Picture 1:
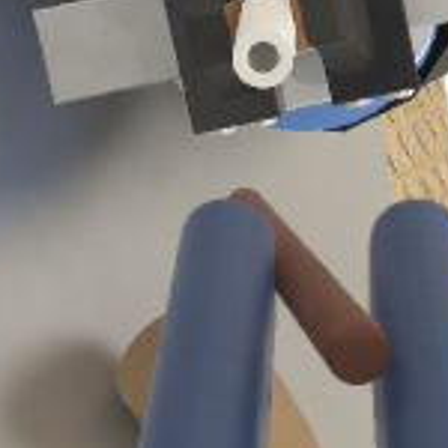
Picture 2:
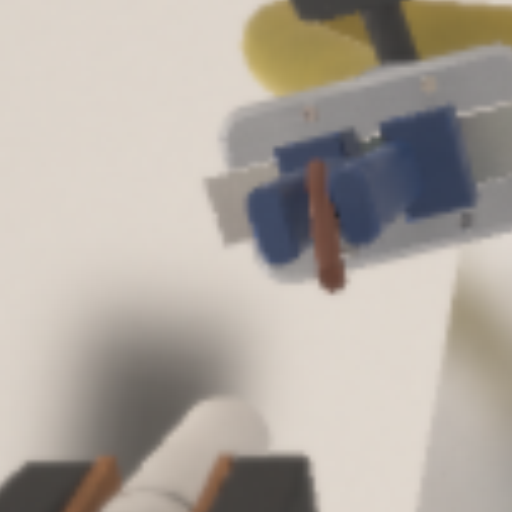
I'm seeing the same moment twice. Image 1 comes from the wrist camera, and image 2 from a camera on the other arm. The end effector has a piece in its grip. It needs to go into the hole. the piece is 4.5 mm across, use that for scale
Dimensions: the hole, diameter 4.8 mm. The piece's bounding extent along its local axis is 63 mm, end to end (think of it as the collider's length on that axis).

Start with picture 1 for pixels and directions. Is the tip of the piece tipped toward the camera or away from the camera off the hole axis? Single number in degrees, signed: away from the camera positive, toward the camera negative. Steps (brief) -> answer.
Tip at (244, 208)
50 mm back along its center line: (326, 312)
If it were straight, that would be at (214, 441)
The difference has a component of 131.0 px toward the camera
At about 11.68 px/mm, that's 131.0 / 11.68 = 11.2 mm
Its back end leans asin(11.2 / 50) = 13° that way, so its tip points away from the camera
Answer: 13
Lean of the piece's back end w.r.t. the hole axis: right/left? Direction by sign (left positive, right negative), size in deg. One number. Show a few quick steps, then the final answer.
Tip at (244, 208)
50 mm back along its center line: (326, 312)
If it were straight, that would be at (214, 441)
The difference has a component of 93.7 px right
At about 13.03 px/mm, that's 93.7 / 13.03 = 7.2 mm
Its back end leans asin(7.2 / 50) = 8° that way, so its tip points left
Answer: -8
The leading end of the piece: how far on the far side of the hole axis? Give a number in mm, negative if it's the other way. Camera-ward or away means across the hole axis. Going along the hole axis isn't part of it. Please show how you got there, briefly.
Picture 1: tip at (244, 208), hole at (262, 58)
Picture 2: tip at (332, 280), hole at (226, 437)
Let g be the gap along the axis, d the offset away from picture 1's camera, and s the offset to the right in picture 1
s ≈ 0.1 mm
In picture 1 it looks 16.1 mm out along the axis: 0.27 g + 0.96 d = 16.1
In picture 2 it looks 29.6 mm out along the axis: 0.44 g - 0.45 d - 0.77 s = 29.6
Solving: g = 65.7 mm, d = -1.7 mm
Answer: -1.7
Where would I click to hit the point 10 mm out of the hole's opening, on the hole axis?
(260, 77)
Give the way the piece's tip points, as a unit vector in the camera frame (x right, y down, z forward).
[-0.17, -0.15, 0.97]
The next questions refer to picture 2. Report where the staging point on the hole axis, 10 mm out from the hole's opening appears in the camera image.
(251, 405)
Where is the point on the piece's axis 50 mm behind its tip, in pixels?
(319, 188)
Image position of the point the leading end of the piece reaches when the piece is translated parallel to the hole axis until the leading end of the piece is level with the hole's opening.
(218, 424)
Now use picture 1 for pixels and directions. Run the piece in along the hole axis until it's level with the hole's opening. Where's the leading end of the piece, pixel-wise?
(265, 47)
